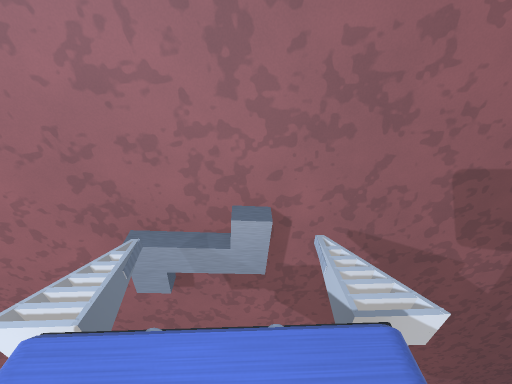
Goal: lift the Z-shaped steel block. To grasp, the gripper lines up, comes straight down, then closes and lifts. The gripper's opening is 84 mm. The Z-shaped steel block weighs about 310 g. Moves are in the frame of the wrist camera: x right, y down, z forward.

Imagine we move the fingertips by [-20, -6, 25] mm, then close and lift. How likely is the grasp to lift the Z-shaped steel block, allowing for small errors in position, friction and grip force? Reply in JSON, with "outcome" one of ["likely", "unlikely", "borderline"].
{"outcome": "borderline"}

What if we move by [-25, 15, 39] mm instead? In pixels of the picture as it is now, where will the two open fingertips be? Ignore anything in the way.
[131, 252] and [261, 249]
